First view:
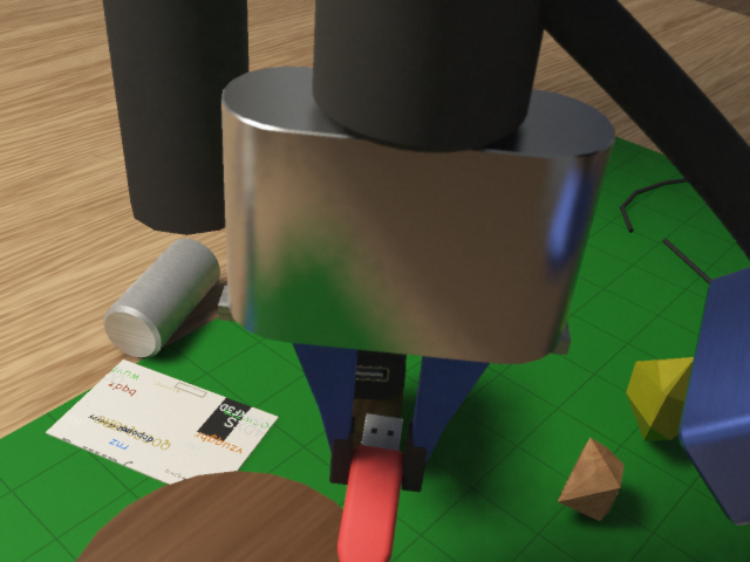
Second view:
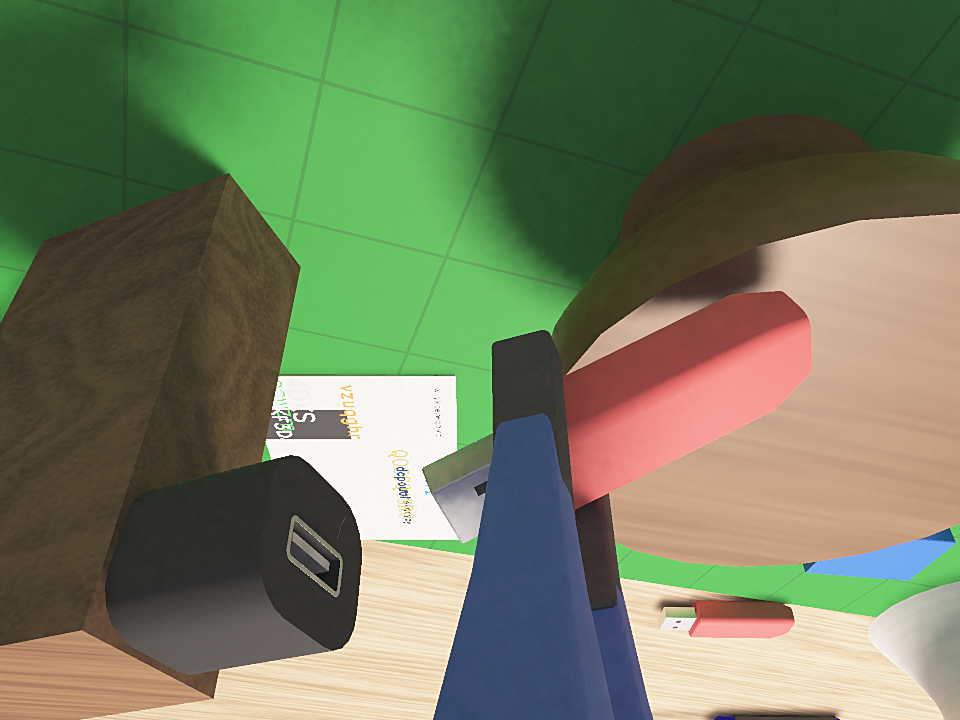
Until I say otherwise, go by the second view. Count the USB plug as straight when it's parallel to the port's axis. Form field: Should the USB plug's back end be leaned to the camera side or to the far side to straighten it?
The back end should be leaned 16° to the camera side.
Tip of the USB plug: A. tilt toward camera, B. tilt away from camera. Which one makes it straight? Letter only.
B
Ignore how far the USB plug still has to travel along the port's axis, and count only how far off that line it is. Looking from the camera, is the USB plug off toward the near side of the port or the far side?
Near side
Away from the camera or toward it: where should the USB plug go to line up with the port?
Away from it
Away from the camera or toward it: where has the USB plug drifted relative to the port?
Toward it
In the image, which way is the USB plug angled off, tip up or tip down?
Tip down
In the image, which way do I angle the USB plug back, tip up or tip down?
Tip up
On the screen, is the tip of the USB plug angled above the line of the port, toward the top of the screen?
No
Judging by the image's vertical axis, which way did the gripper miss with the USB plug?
Up
